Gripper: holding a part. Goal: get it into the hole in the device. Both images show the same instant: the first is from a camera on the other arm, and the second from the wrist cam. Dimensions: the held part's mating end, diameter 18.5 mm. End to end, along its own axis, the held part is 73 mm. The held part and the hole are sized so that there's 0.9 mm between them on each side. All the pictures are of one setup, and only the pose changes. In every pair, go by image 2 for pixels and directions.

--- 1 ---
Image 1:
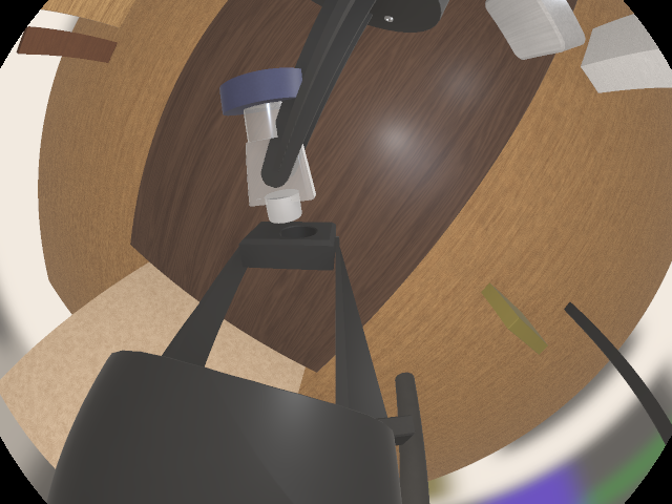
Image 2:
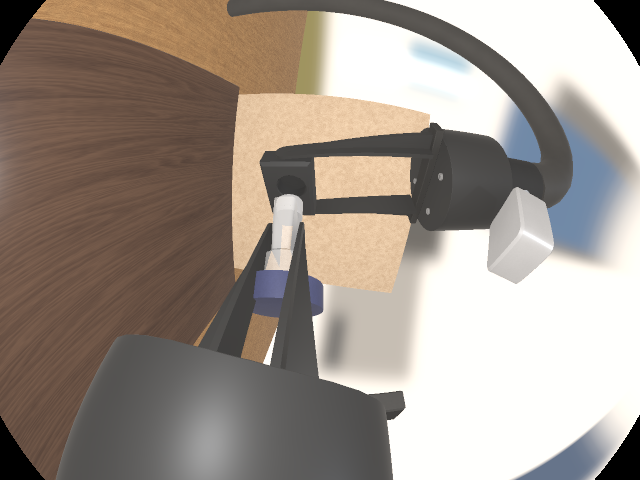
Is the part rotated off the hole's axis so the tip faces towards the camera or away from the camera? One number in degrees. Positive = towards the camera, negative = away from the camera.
+3
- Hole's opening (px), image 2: (291, 187)

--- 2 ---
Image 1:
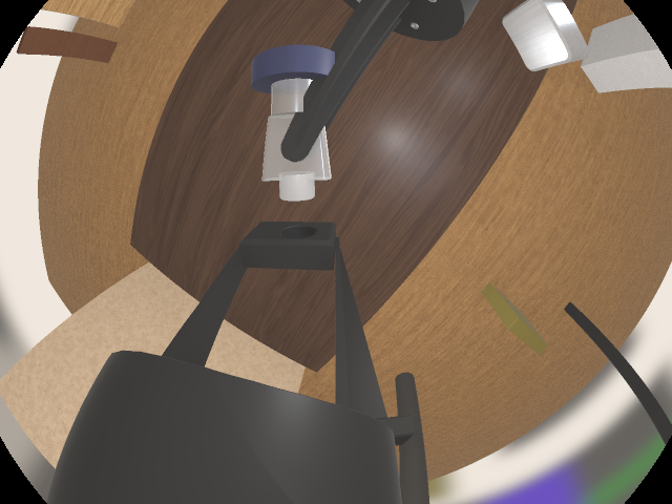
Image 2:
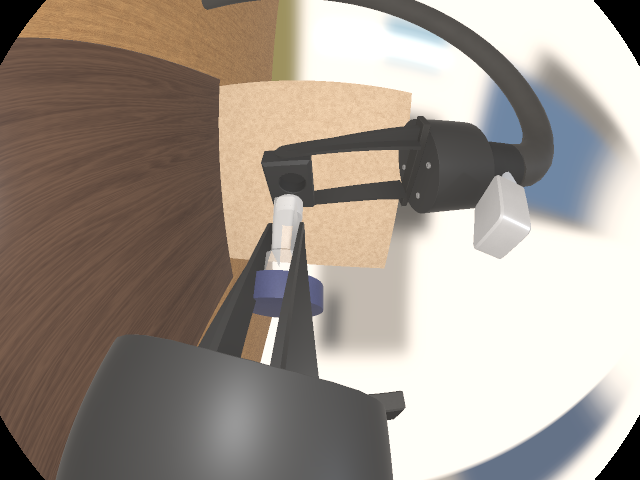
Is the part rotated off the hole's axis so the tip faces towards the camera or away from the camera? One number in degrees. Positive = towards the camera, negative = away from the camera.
0
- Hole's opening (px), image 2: (292, 183)
